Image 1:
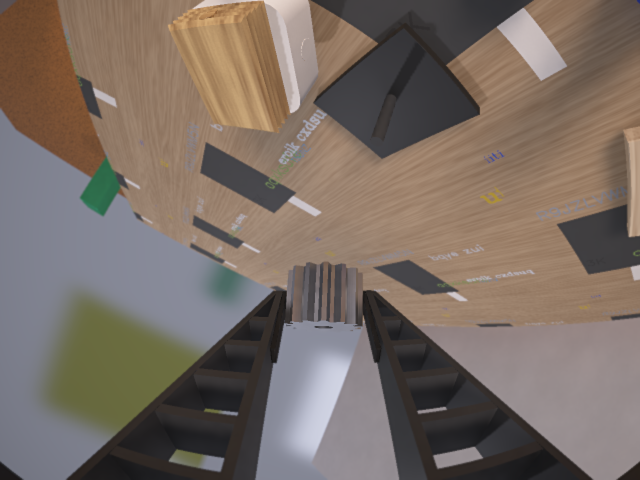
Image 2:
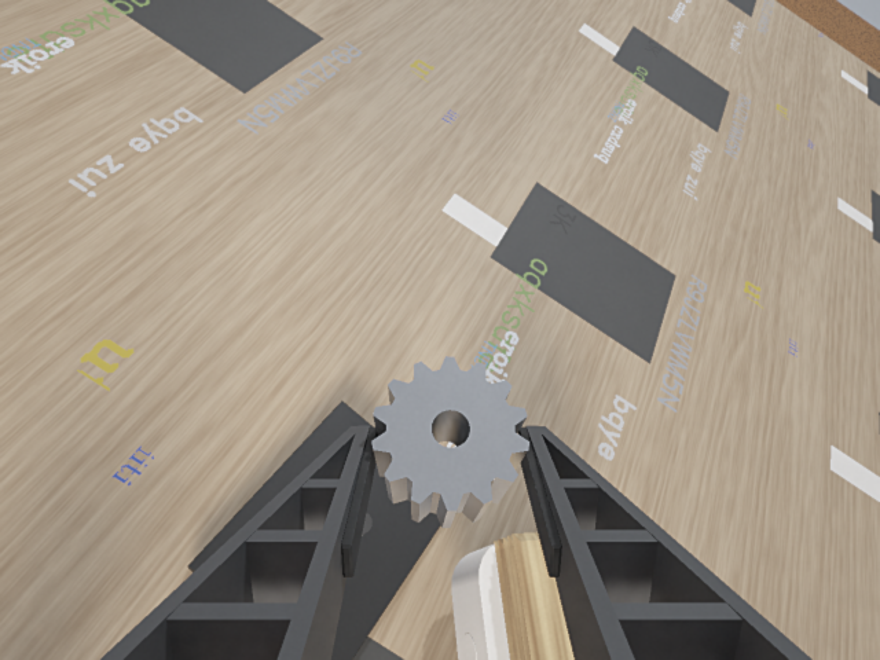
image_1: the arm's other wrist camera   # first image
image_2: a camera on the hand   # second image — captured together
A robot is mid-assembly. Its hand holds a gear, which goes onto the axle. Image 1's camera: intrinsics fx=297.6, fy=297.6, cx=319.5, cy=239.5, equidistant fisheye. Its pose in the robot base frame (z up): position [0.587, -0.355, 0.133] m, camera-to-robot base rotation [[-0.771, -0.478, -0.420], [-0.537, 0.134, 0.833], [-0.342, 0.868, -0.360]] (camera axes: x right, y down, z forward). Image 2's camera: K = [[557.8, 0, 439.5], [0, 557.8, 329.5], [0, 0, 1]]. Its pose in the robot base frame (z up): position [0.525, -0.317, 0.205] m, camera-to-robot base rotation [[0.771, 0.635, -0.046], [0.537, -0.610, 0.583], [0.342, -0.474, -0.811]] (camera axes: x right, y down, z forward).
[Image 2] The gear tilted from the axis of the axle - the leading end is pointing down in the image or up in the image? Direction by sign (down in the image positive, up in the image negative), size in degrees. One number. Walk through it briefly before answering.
Leading end at (445, 457)
10 mm back along its center line: (448, 443)
If it were straight, that would be at (464, 441)
The difference has a component of 2.6 px down in the image
At about 5.41 px/mm, that's 2.6 / 5.41 = 0.5 mm
Its tail end leans asin(0.5 / 10) = 3° that way, so its leading end points up in the image
Answer: -3
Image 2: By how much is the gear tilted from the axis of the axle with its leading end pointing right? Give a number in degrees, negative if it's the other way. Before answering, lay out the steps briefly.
Leading end at (445, 457)
10 mm back along its center line: (448, 443)
If it were straight, that would be at (464, 441)
The difference has a component of 15.8 px left
At about 5.25 px/mm, that's 15.8 / 5.25 = 3.0 mm
Its tail end leans asin(3.0 / 10) = 17° that way, so its leading end points right
Answer: +17
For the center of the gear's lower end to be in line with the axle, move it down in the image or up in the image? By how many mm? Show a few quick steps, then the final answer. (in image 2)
Leading end at (445, 457), axle at (361, 522)
Gap along the axis ≈ 65.5 mm
Pushed straight on, it lands at (365, 522)
Its miss has a component of 0.2 px down in the image
Scale that way ≈ 3.6 px/mm
Offset = 0.2 / 3.6 = 0.1 mm
Answer: up, 0.1 mm
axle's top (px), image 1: (376, 141)
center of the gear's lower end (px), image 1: (325, 274)
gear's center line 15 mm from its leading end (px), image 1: (323, 317)
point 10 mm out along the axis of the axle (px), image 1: (371, 157)
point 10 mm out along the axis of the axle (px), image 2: (370, 515)
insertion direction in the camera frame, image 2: [-0.34, 0.47, 0.81]
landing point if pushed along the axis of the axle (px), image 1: (374, 140)
